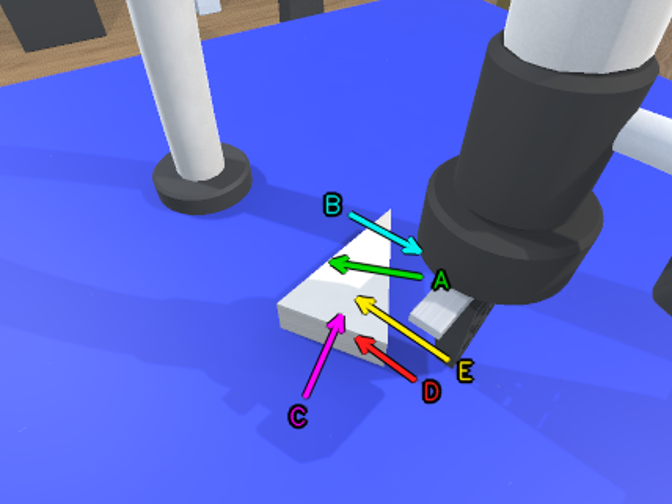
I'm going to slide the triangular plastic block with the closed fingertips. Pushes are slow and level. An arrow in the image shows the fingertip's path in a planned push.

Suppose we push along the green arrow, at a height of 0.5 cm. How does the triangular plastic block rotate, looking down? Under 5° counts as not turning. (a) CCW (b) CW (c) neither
a
